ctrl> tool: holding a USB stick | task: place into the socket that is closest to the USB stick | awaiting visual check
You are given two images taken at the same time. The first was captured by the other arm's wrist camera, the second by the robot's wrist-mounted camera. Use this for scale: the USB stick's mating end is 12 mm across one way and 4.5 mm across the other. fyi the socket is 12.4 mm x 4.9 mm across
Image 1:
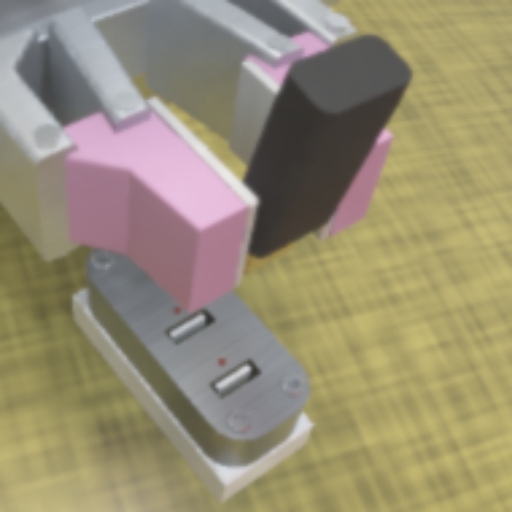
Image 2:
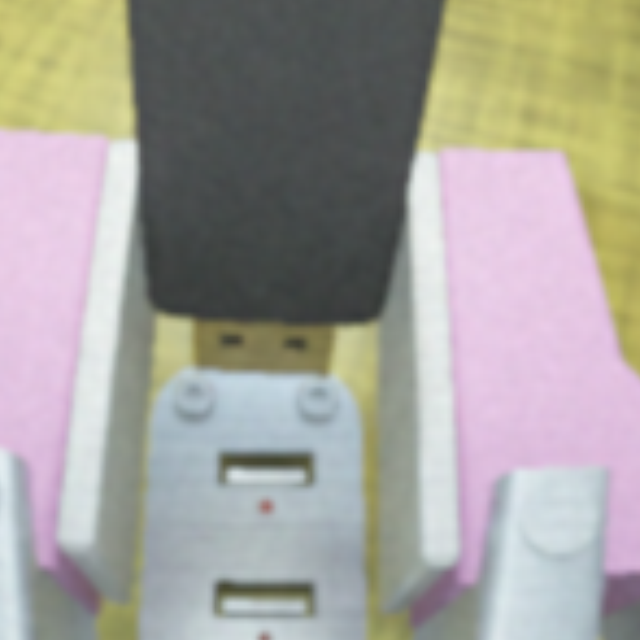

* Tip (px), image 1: (262, 253)
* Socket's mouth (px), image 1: (235, 378)
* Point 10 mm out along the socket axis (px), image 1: (241, 355)
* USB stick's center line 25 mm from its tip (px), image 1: (299, 179)
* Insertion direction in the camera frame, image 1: [-0.06, 0.50, 0.87]
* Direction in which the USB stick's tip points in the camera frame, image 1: [-0.15, 0.35, 0.92]
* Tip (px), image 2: (262, 355)
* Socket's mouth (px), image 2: (266, 468)
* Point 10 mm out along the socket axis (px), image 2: (267, 446)
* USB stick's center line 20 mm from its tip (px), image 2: (271, 211)
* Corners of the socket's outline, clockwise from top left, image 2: (218, 449), (314, 451), (315, 486), (217, 485)
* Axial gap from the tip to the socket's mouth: 4.38 cm
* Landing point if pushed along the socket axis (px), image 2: (258, 482)
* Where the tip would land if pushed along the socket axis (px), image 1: (234, 370)

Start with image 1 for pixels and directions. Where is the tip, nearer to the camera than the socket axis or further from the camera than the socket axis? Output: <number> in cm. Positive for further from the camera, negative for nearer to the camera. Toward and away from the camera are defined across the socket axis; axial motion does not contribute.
+0.20

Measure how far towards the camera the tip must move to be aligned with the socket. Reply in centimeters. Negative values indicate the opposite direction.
+0.20

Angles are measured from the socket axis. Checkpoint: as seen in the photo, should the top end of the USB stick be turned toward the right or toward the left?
left

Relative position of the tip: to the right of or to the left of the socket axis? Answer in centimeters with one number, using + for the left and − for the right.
+0.08

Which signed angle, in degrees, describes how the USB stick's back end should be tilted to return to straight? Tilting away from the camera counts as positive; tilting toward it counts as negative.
+7°
